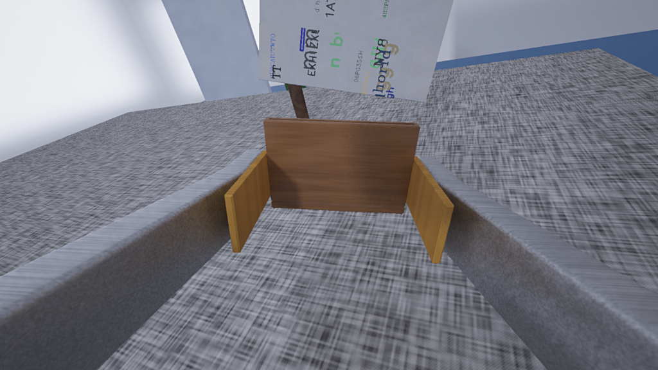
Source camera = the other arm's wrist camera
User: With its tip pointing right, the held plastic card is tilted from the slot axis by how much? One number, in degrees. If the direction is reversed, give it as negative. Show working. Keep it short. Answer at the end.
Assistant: Tip at (342, 91)
20 mm back along its center line: (352, 19)
If it were straight, that would be at (345, 18)
The difference has a component of 7.0 px right
At about 3.48 px/mm, that's 7.0 / 3.48 = 2.0 mm
Its back end leans asin(2.0 / 20) = 6° that way, so its tip points left
So: -6
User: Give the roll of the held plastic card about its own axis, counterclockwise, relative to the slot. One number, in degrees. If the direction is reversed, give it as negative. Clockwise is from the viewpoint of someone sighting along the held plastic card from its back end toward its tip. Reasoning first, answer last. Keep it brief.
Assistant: Across its tip, its midline runs from (263, 80) to (420, 101)
Matched to the slot, that would run from (263, 80) to (420, 102)
So it's rolled about 0°
So: 0
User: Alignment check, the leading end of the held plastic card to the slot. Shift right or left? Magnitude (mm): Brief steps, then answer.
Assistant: Tip at (342, 91), slot at (341, 121)
Gap along the axis ≈ 13.1 mm
Pushed straight in, it lands at (340, 130)
Its miss has a component of 0.1 px left
Scale that way ≈ 2.77 px/mm
Offset = 0.1 / 2.77 = 0.0 mm
So: 0.0 mm
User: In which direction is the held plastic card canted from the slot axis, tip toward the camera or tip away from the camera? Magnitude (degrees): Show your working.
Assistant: If it were straight, the held plastic card would be seen about 79° from end-on
It's seen about 82° from end-on
Its back end leans 82 - 79 = 3° away from the camera, so its tip points toward the camera
So: Toward, 3 degrees
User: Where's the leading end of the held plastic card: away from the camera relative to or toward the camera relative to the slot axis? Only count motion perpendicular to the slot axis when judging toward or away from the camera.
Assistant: Toward
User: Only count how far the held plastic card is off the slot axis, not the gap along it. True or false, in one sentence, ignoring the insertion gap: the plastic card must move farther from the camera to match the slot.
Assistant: True, it must move farther from the camera.
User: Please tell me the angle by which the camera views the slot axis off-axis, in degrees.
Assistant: 73 degrees
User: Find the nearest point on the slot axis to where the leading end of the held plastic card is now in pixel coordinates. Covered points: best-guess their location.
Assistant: (342, 85)
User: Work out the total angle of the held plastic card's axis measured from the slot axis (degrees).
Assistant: 7 degrees
